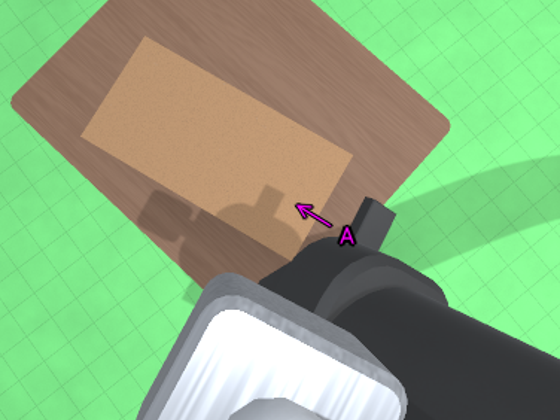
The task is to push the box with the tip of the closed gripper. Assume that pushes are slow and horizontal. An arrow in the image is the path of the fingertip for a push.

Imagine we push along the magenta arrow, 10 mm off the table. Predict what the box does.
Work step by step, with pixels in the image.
The push goes from (330, 225) to (298, 205).
In the image, it goes mostly left.
The center of mass is at (222, 156). Projected to the push's height, it's at (226, 162).
The push's line passes through the center of mass.
Pushing left, through the center of mass, slides it with almost no turn.
Answer: It slides along with almost no turn.
